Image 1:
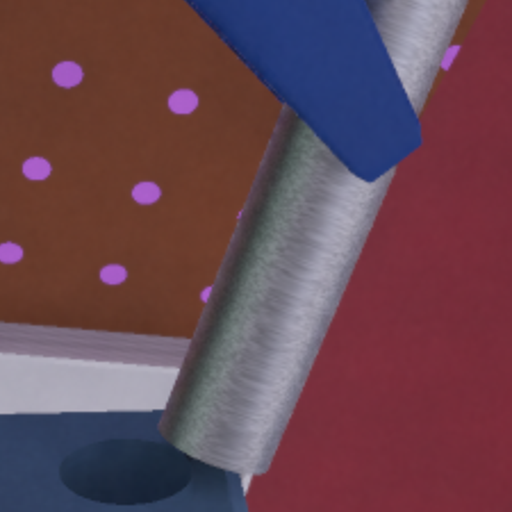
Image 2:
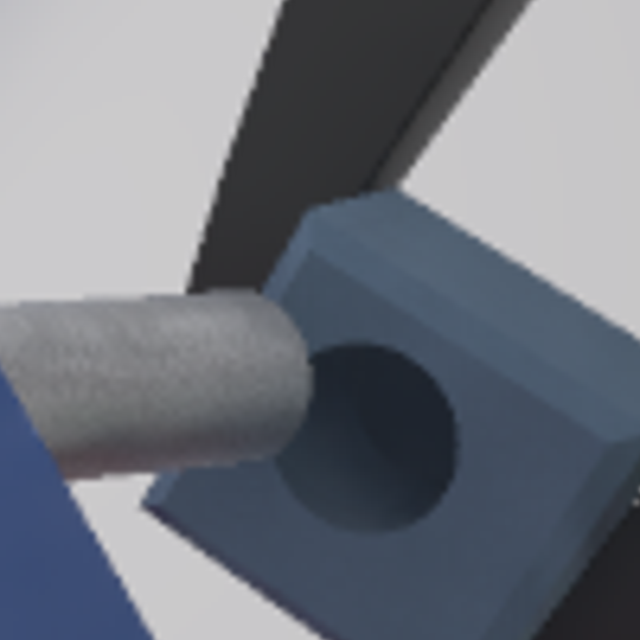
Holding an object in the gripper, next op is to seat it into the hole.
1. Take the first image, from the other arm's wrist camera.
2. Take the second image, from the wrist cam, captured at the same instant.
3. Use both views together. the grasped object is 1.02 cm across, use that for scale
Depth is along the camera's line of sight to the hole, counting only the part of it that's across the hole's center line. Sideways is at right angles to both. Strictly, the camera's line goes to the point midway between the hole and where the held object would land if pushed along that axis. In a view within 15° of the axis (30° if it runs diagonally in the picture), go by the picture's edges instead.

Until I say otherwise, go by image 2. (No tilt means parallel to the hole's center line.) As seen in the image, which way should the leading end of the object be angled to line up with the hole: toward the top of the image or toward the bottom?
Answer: top

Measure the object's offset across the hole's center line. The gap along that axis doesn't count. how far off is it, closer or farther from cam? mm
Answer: farther, 4.0 mm

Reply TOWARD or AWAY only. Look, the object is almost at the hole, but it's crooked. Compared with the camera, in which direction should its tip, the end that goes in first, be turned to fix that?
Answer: AWAY

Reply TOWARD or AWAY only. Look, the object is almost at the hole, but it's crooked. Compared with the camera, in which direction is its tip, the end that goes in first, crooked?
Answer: TOWARD

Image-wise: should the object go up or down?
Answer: Down
